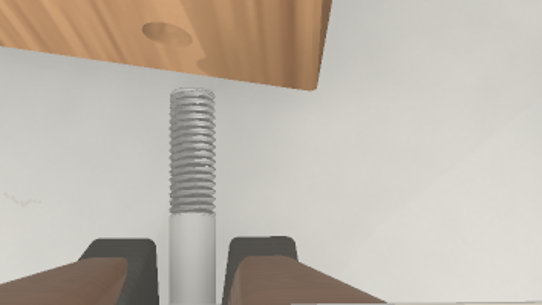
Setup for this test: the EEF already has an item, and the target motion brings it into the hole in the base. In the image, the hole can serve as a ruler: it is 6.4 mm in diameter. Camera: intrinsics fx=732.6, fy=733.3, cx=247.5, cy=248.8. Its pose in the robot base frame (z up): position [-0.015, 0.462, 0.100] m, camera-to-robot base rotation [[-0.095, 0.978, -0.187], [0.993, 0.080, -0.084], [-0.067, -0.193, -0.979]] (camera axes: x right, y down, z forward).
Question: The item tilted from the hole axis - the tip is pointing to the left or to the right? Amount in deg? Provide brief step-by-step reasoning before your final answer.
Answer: Tip at (192, 94)
20 mm back along its center line: (192, 249)
If it were straight, that would be at (160, 245)
The difference has a component of 31.9 px to the right
At about 8.08 px/mm, that's 31.9 / 8.08 = 3.9 mm
Its rear end leans asin(3.9 / 20) = 11° that way, so its tip points to the left
=> Left, 11°

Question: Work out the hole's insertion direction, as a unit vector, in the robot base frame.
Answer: [-1.00, 0.09, 0.00]

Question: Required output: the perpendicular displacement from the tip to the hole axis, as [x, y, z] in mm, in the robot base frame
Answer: [-0.3, -3.6, 4.5]

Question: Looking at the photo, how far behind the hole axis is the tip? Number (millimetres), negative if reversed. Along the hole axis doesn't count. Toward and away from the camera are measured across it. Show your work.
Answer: Tip at (192, 94), hole at (167, 35)
Gap along the axis ≈ 5.4 mm
Pushed straight in, it lands at (200, 55)
Its miss has a component of 11.8 px away from the viewer
Scale that way ≈ 3.37 px/mm
Offset = 11.8 / 3.37 = 3.5 mm
=> 3.5

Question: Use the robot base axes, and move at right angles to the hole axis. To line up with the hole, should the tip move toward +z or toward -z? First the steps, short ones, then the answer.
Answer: Move to the right ≈ -4.6 mm, along [0.08, 0.97, -0.24]
Move away from the viewer ≈ -3.5 mm, along [-0.02, -0.24, -0.97]
z: -4.6 × -0.24 + -3.5 × -0.97 = 4.5 mm
=> +z
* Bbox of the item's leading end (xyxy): [169, 86, 215, 101]
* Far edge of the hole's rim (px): (165, 45)
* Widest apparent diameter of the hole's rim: 52 px
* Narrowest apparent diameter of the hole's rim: 22 px
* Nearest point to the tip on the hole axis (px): (158, 75)
